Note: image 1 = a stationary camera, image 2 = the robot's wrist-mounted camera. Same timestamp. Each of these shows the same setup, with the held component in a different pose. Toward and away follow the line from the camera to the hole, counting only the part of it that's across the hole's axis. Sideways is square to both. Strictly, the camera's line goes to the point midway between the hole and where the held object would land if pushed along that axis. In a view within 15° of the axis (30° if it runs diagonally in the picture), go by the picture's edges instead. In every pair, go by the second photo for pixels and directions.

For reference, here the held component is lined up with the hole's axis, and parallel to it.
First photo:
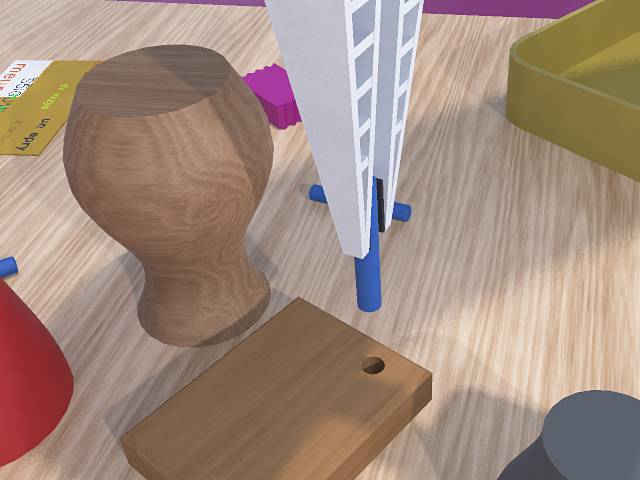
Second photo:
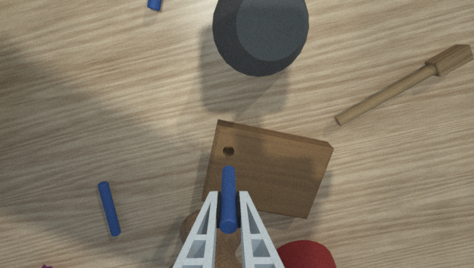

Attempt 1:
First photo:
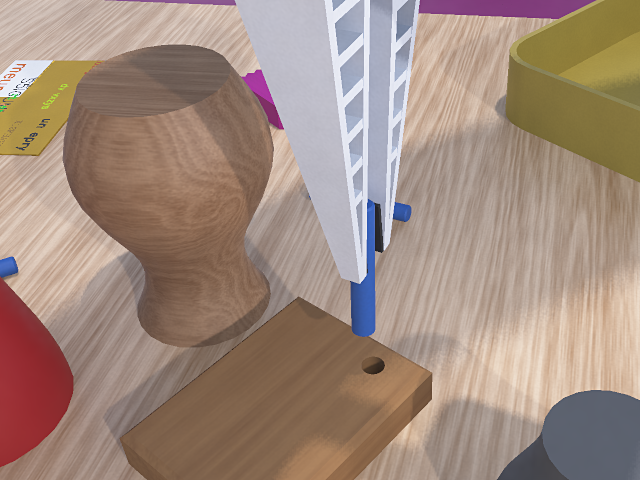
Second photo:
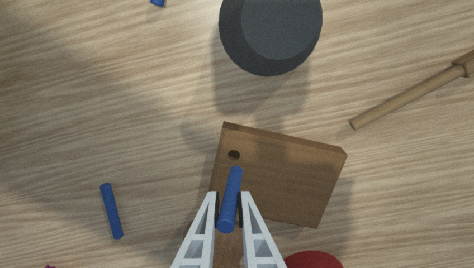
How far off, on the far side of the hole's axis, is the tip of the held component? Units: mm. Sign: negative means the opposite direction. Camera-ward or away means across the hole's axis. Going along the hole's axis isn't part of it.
1
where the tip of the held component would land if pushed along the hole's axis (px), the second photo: (237, 157)
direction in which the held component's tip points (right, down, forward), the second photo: [0.09, -0.35, 0.93]
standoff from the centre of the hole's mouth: 14 mm

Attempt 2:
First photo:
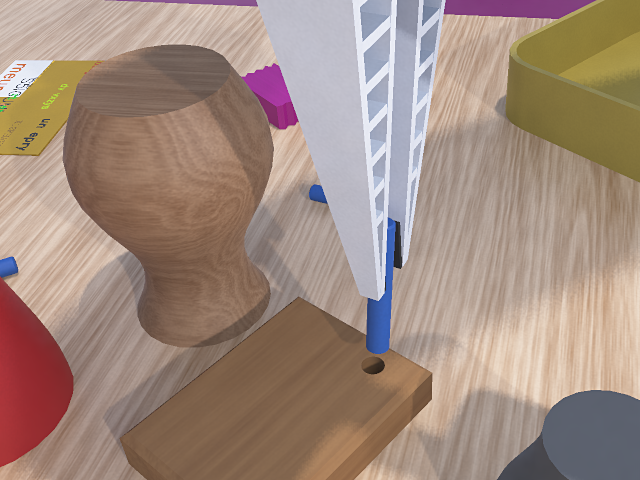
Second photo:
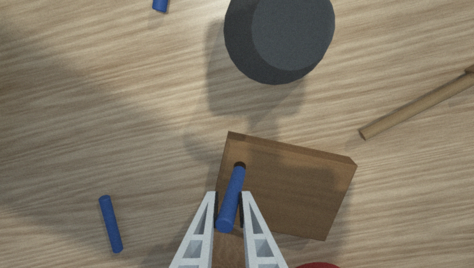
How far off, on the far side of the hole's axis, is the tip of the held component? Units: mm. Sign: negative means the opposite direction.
-2
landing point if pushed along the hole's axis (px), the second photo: (239, 164)
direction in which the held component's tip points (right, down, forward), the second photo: [0.14, -0.34, 0.93]
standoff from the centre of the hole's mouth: 7 mm

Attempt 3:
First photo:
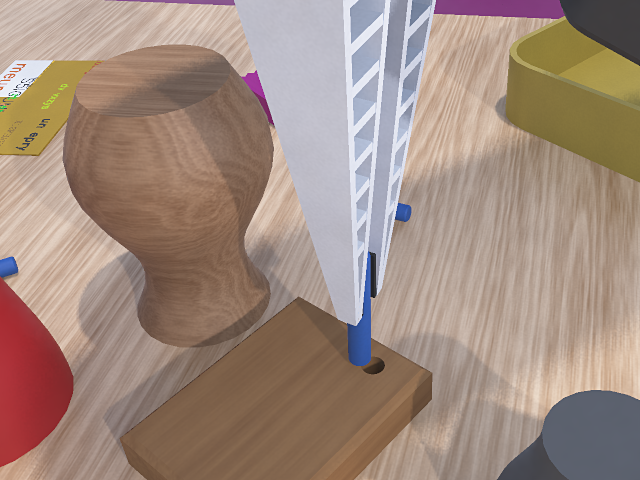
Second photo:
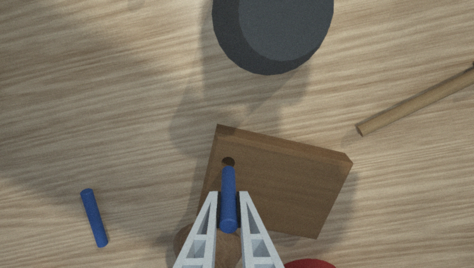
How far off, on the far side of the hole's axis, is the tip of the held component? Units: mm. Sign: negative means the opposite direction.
4
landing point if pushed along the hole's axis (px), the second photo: (228, 169)
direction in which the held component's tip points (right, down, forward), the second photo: [-0.03, -0.34, 0.94]
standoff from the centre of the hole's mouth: 1 mm

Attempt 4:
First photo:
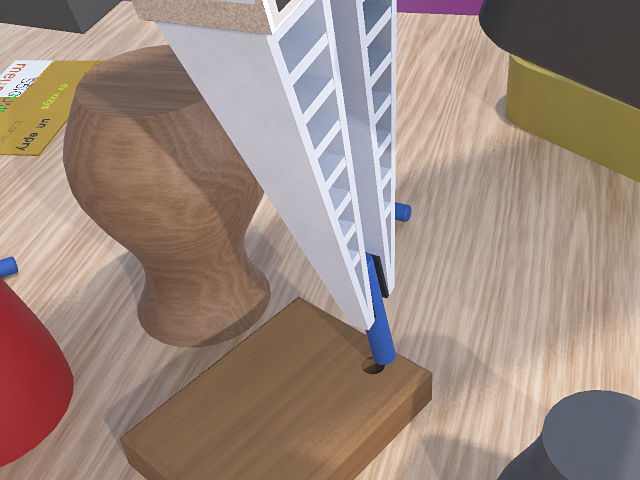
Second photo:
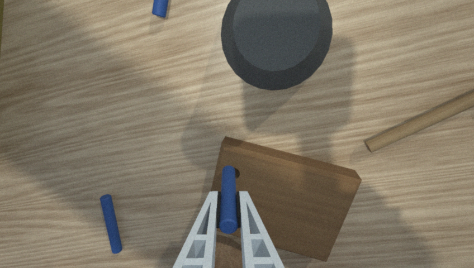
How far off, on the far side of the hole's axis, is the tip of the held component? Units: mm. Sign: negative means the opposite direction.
-2
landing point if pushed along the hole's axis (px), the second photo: (229, 168)
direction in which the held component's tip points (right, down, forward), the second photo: [-0.03, -0.35, 0.94]
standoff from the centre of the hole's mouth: 3 mm

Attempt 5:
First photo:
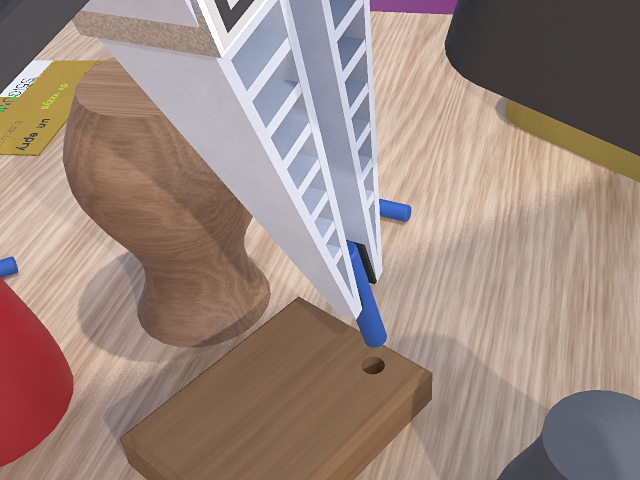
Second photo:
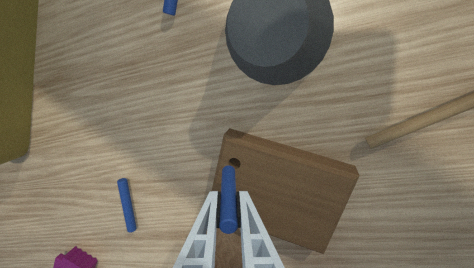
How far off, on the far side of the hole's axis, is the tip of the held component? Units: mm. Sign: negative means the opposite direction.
-1
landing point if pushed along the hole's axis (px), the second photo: (234, 161)
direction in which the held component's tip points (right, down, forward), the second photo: [-0.03, -0.35, 0.94]
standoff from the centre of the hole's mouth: 11 mm
